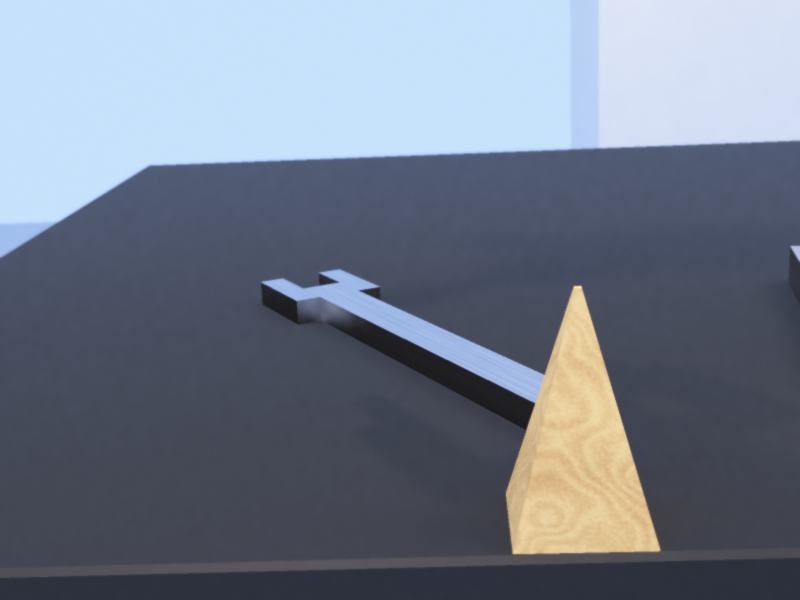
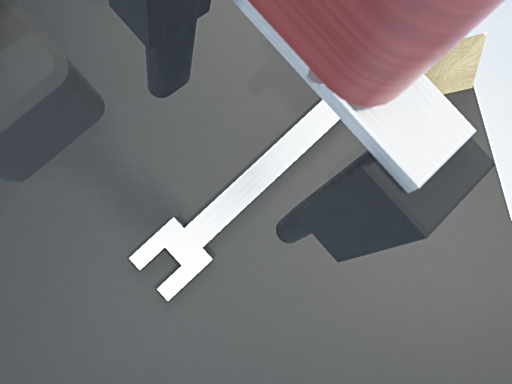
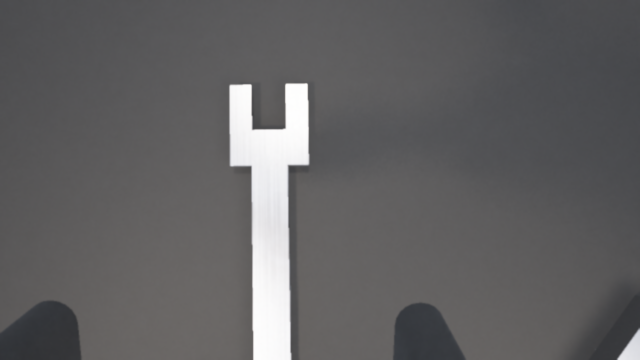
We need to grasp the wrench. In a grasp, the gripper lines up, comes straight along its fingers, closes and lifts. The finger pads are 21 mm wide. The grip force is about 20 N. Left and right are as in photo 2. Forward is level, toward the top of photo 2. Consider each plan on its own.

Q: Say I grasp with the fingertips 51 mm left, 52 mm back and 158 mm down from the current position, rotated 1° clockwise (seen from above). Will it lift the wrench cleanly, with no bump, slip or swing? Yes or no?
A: No

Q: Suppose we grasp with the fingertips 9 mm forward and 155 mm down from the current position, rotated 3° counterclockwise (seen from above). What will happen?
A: It's held firmly, and lifts cleanly.

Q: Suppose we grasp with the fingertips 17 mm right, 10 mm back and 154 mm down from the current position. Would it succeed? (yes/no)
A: yes

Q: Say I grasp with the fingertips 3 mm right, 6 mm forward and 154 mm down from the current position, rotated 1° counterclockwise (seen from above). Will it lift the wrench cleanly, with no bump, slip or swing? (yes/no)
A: yes

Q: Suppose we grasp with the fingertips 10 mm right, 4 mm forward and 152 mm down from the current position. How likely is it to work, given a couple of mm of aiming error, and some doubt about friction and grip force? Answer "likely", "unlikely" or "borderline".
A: borderline

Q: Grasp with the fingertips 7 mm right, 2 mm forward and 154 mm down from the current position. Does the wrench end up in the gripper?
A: Yes

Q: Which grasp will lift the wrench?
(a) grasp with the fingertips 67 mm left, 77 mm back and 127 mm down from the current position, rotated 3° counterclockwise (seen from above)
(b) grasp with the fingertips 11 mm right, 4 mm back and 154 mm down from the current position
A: (b)
